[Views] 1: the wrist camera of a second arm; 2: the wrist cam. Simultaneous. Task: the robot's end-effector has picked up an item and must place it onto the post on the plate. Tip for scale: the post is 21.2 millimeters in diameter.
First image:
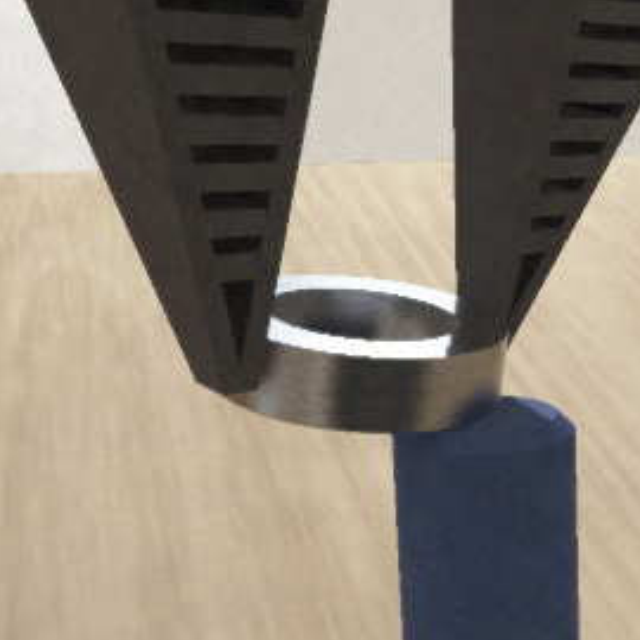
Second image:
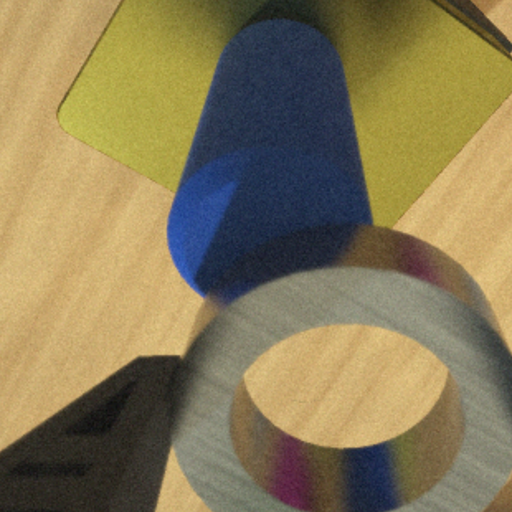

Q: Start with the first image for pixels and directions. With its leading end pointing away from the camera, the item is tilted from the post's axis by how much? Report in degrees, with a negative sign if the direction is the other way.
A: +4
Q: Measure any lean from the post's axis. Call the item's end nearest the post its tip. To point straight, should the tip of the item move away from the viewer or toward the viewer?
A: toward
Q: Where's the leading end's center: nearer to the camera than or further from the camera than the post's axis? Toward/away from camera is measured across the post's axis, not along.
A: Further
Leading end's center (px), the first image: [358, 386]
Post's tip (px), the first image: [484, 413]
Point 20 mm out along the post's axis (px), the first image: [478, 244]
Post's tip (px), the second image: [270, 250]
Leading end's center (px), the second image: [345, 364]
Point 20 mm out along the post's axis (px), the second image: [261, 415]
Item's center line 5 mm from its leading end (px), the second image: [346, 397]
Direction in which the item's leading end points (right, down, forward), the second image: [0.00, -0.30, 0.95]
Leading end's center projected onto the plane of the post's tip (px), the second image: [343, 346]
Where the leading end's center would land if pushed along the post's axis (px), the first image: [359, 407]
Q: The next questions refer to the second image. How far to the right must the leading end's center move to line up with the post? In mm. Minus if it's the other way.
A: -7.3
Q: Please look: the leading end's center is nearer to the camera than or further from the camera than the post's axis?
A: Further
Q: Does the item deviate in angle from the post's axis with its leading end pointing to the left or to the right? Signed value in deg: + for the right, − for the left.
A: +3
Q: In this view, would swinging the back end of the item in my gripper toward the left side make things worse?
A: Yes
